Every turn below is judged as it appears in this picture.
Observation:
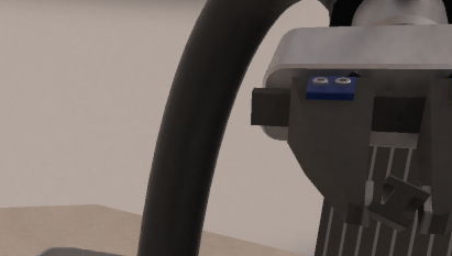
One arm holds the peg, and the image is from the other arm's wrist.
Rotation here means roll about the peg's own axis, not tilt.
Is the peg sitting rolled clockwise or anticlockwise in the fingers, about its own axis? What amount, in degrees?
Clockwise, 23°
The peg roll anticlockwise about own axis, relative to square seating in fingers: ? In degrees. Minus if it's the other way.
-23
